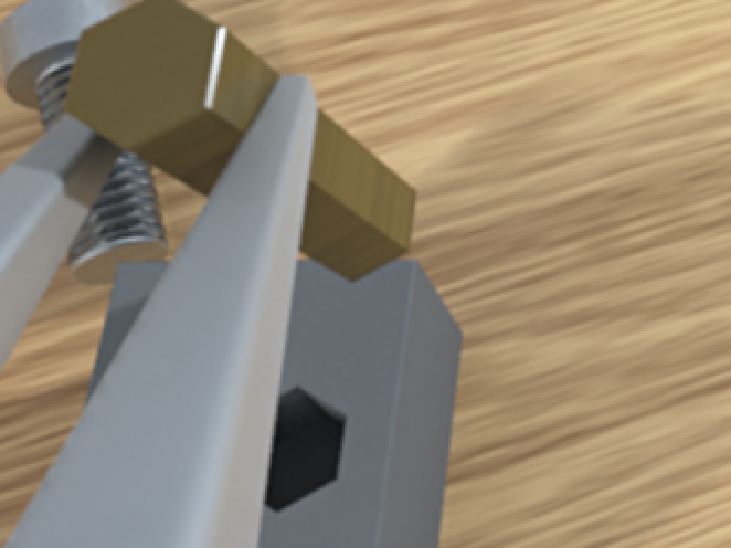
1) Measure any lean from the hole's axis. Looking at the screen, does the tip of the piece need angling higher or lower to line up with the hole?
Lower
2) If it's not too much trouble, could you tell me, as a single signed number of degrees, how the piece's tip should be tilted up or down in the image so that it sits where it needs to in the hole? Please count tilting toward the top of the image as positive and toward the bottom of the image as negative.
-6°
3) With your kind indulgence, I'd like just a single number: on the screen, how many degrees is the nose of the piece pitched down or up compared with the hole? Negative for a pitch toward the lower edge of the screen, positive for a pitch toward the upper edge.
+6°
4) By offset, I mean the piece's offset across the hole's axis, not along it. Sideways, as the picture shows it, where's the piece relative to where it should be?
Too far right
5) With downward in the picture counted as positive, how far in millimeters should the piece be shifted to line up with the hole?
+27.7 mm
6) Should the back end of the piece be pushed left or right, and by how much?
Right, 4°
